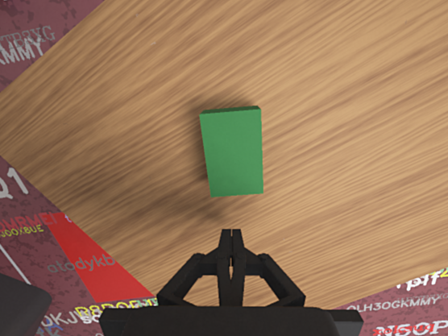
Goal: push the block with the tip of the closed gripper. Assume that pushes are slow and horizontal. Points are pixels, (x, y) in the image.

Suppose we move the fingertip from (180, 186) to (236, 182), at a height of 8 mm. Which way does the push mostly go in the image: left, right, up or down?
right

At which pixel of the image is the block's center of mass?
(233, 151)

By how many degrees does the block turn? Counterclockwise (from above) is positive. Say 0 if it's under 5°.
39
